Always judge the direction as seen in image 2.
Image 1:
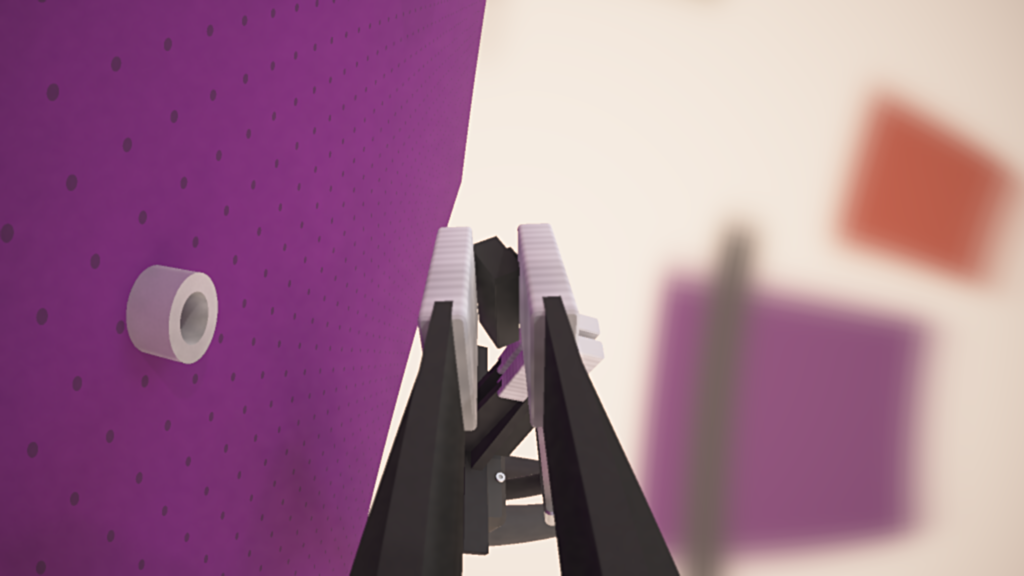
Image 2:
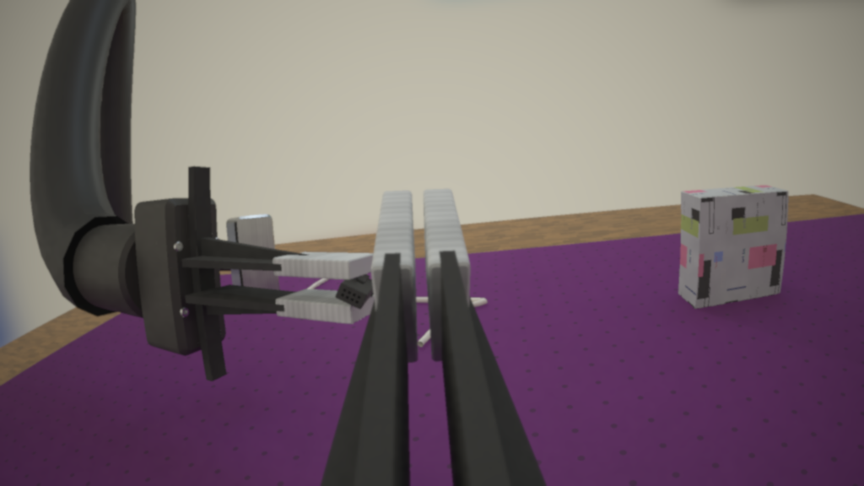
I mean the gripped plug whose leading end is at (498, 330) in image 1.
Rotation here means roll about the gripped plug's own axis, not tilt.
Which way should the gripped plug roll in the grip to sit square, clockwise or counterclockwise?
Counterclockwise
